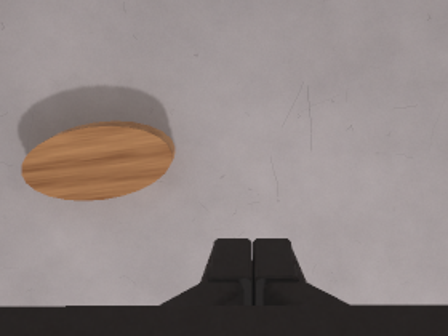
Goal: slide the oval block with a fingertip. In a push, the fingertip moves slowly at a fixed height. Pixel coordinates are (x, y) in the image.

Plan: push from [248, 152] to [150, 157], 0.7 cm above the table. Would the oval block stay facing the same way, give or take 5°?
Yes.
